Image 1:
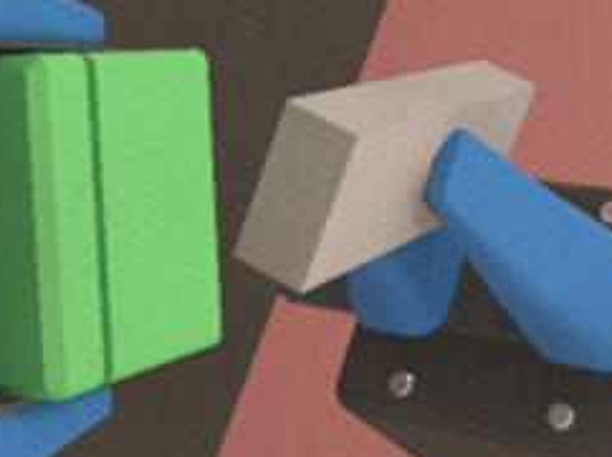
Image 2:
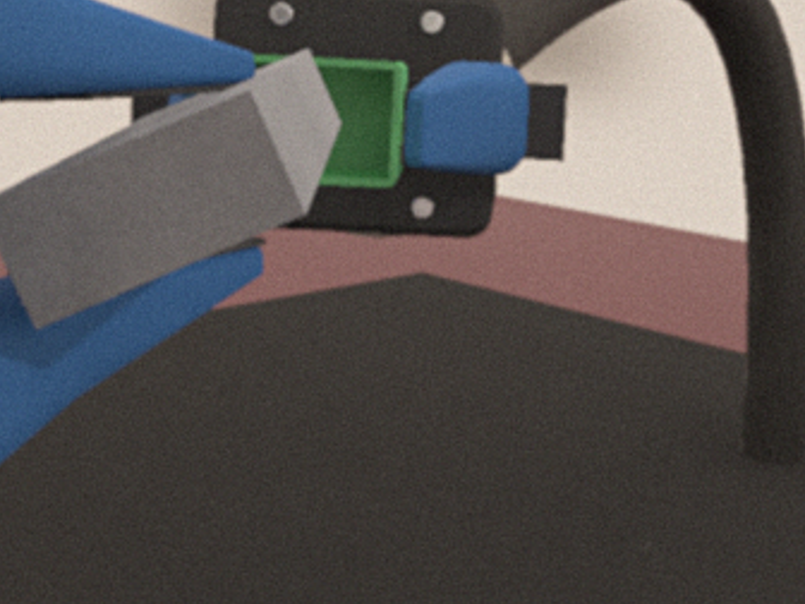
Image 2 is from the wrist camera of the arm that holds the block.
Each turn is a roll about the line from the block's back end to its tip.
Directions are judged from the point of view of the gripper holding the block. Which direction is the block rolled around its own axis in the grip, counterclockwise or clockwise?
Counterclockwise

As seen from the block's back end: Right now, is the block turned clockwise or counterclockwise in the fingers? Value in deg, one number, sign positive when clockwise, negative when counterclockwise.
-21
